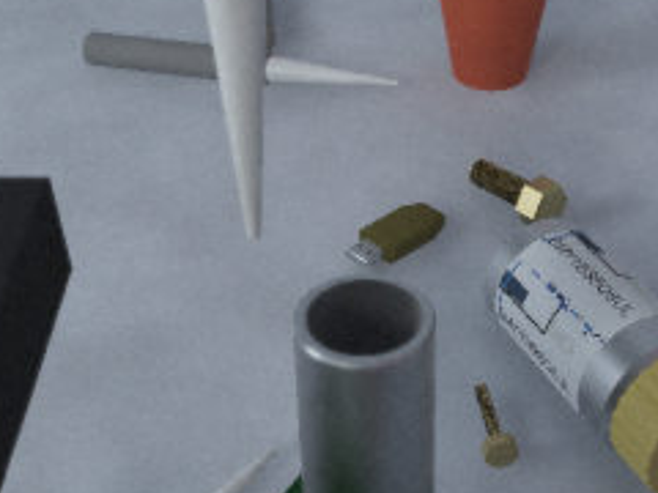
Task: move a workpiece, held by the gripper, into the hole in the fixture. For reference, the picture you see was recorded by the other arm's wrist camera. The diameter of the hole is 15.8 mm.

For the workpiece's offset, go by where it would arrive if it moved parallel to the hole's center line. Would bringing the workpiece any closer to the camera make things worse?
No
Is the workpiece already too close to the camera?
No
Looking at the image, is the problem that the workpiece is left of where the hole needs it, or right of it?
It's left of it.
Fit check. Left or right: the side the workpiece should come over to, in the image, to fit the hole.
Right
